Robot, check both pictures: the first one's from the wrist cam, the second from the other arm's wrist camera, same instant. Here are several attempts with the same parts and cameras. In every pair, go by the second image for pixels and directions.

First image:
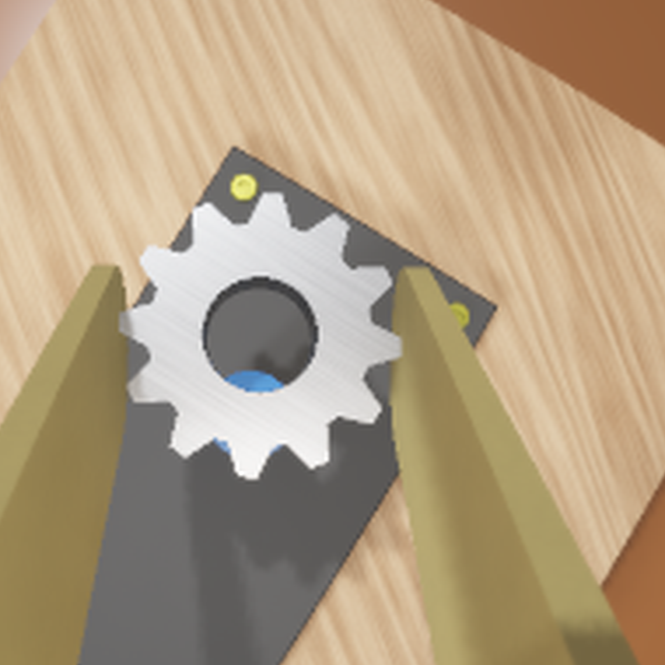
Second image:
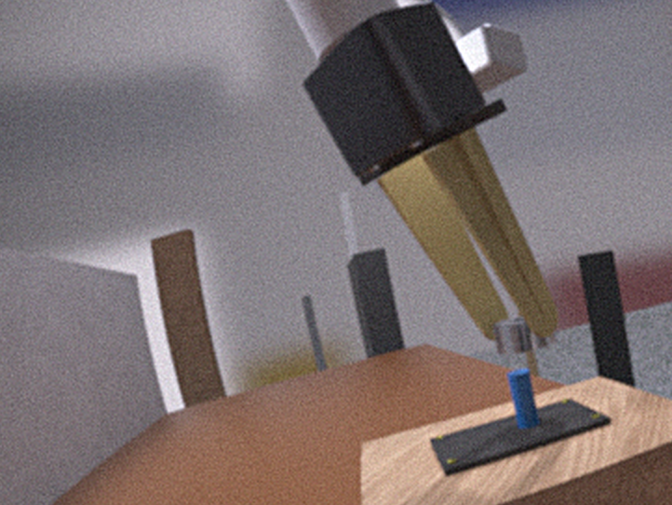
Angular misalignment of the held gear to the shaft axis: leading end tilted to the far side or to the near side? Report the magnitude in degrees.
0°

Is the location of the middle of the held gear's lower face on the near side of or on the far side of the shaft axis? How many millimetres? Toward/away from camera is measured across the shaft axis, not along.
far side, 6 mm
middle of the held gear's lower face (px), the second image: x=527, y=347

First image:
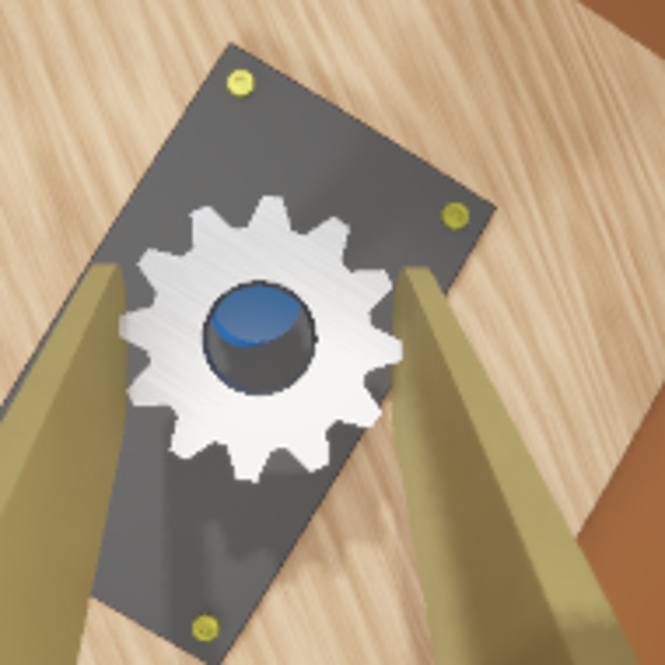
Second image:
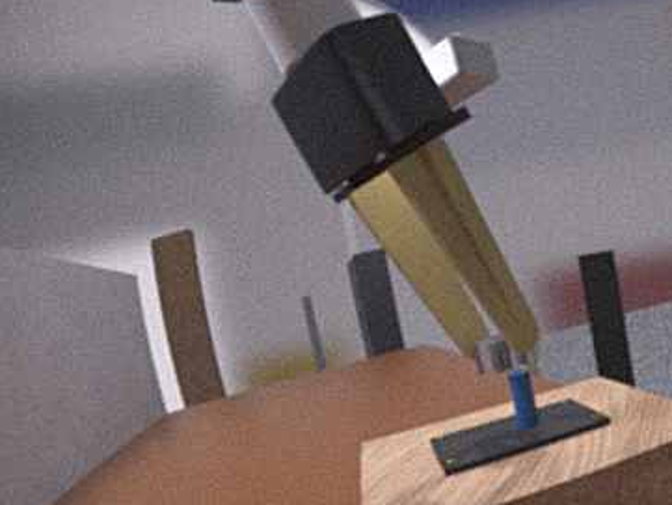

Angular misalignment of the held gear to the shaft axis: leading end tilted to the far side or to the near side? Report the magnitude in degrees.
near side, 1°

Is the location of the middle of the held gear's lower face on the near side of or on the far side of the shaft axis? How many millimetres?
near side, 4 mm
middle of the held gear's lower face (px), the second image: x=509, y=364

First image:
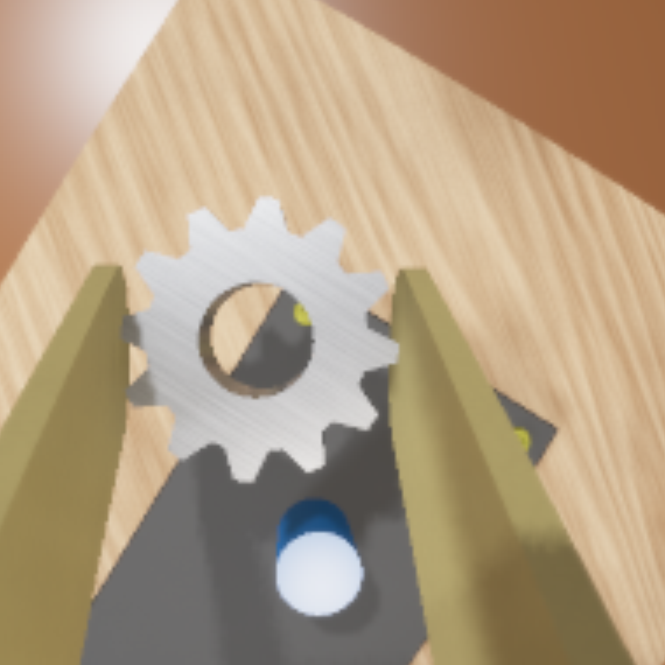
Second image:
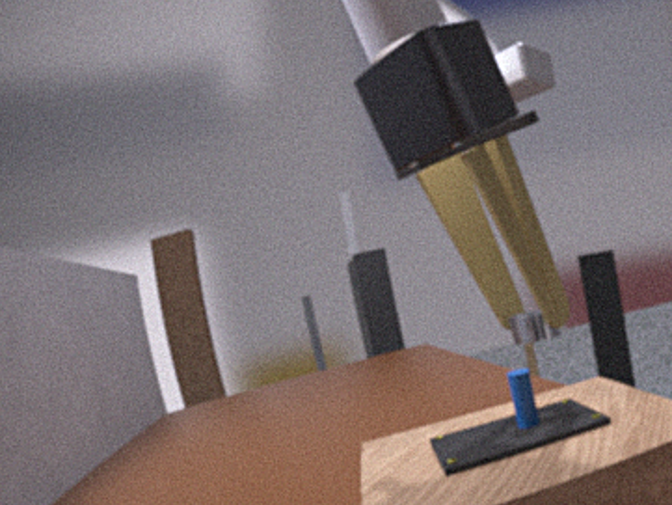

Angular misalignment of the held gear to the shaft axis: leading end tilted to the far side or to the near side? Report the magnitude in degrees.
near side, 1°

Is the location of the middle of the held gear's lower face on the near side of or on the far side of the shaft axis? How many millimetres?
far side, 30 mm
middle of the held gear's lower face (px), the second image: x=540, y=337

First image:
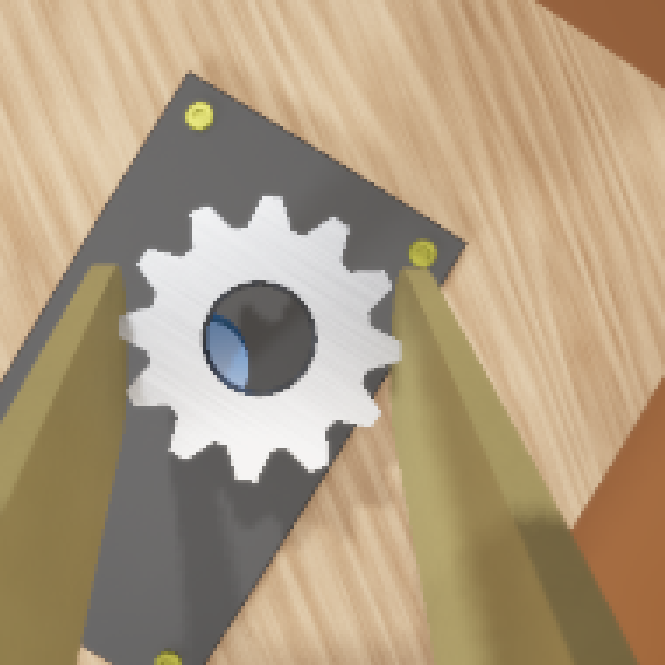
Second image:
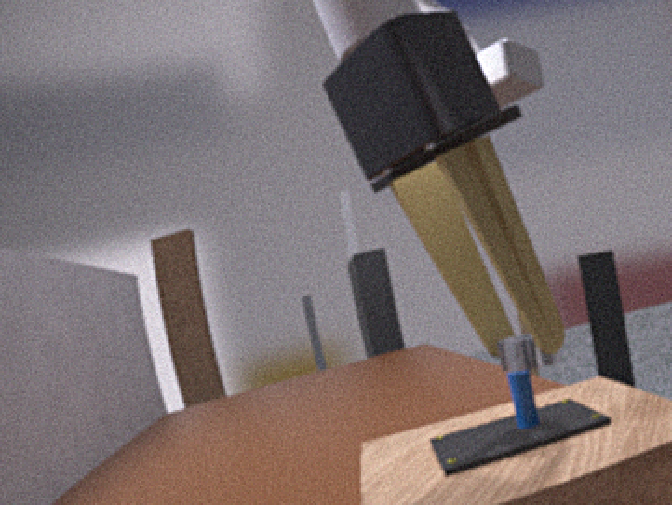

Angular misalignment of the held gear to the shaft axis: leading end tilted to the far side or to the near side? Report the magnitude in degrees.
near side, 3°

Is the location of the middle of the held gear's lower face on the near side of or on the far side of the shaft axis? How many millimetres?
near side, 2 mm
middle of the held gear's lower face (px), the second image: x=532, y=365

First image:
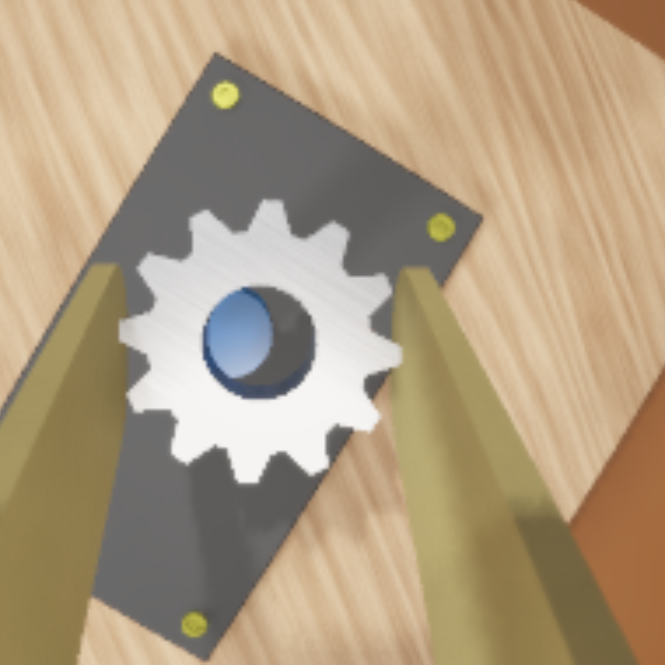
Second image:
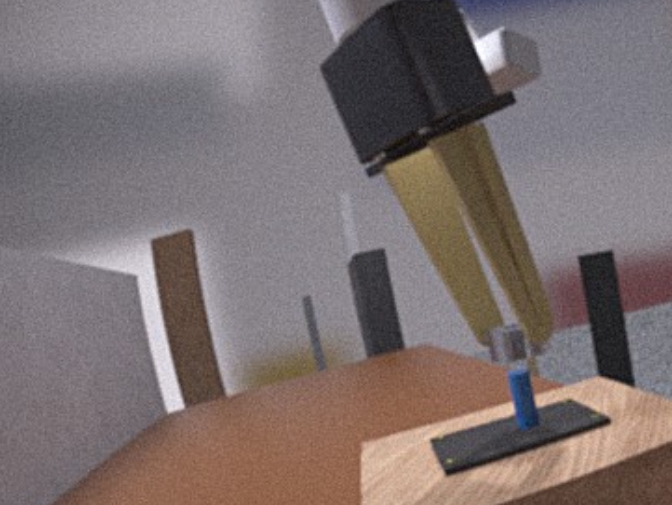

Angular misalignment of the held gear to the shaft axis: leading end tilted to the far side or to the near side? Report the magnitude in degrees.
0°

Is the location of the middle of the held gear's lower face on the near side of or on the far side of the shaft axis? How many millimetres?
near side, 2 mm
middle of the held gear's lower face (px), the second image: x=521, y=354

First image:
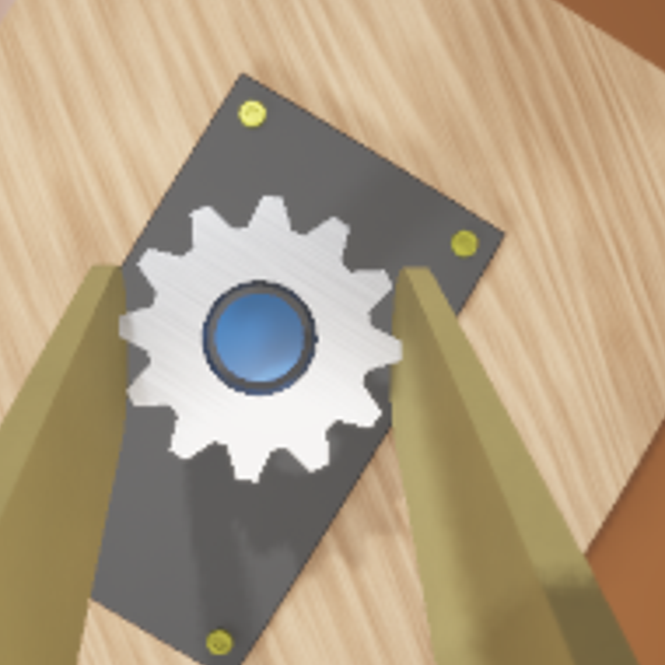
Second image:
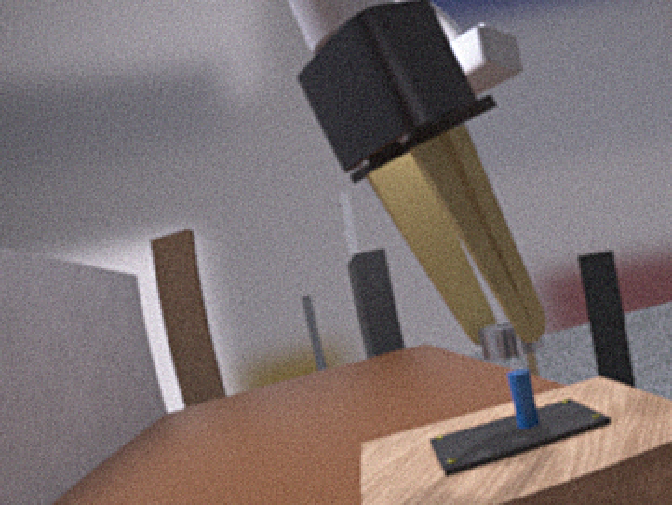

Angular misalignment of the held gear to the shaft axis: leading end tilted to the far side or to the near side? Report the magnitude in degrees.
0°

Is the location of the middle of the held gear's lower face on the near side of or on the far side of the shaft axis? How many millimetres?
0 mm
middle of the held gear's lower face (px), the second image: x=514, y=352
